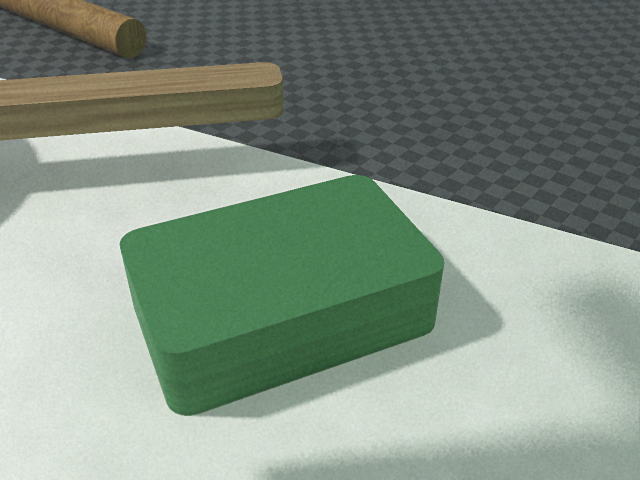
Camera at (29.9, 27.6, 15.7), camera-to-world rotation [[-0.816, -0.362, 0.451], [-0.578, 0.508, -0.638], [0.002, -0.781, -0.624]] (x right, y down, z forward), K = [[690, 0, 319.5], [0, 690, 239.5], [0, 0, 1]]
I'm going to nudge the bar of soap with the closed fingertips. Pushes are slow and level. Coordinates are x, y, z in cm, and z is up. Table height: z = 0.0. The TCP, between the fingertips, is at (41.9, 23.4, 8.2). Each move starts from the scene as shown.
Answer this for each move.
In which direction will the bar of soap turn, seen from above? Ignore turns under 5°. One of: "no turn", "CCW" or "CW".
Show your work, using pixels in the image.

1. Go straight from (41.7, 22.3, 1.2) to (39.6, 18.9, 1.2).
Center of mass: (280, 281)
Path: (64, 410) to (214, 362)
Looking along the push, its line passes 2.2 cm right of the center of mass.
Pushing on the right turns it counterclockwise.
Answer: CCW

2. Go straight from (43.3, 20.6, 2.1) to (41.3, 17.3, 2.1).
Center of mass: (280, 281)
Path: (69, 321) to (204, 282)
The line of the push goes through the center of mass.
That leaves almost no lever to turn it.
Answer: no turn

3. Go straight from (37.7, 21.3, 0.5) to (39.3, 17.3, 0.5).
Center of mass: (280, 281)
Path: (209, 479) to (260, 351)
The line of the push goes through the center of mass.
The fingertip meets that side 38° from head-on, so it slides along it, and the force ends up left of the center of mass.
That turns it clockwise.
Answer: CW

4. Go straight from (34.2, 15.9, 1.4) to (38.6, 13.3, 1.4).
Center of mass: (280, 281)
Path: (441, 377) to (355, 262)
Looking along the push, its line passes 2.4 cm right of the center of mass.
Pushing on the right turns it counterclockwise.
Answer: CCW

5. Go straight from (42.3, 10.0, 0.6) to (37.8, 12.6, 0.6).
Center of mass: (280, 281)
Path: (322, 196) to (388, 279)
Looking along the push, its line passes 3.5 cm left of the center of mass.
Pushing on the left turns it clockwise.
Answer: CW
